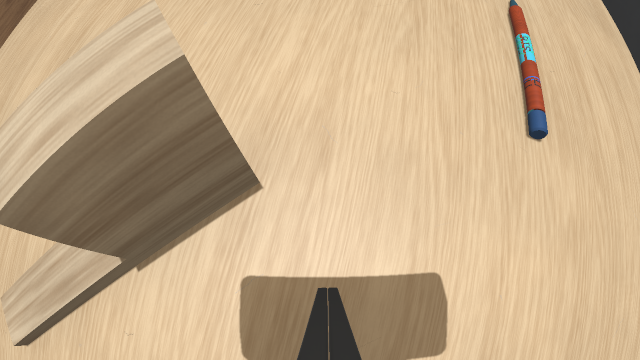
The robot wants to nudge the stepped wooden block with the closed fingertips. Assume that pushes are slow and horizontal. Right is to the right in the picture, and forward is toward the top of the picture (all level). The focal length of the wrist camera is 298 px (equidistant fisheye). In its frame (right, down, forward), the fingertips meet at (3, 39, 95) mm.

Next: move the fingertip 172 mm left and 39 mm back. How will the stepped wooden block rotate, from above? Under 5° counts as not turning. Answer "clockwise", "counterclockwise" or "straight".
clockwise

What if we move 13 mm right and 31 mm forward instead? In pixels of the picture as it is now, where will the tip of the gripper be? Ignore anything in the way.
(364, 207)
